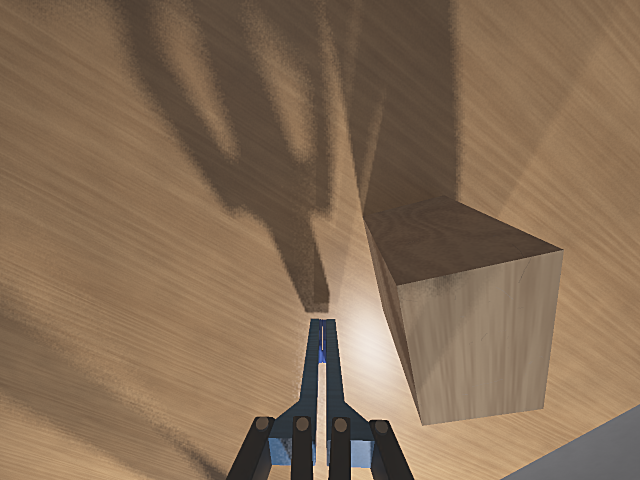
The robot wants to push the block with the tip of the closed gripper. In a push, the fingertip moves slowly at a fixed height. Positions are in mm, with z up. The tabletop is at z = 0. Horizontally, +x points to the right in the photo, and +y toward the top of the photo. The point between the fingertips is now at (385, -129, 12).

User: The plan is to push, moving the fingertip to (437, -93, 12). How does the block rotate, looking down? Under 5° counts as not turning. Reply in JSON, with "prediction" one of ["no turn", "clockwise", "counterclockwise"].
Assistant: {"prediction": "counterclockwise"}
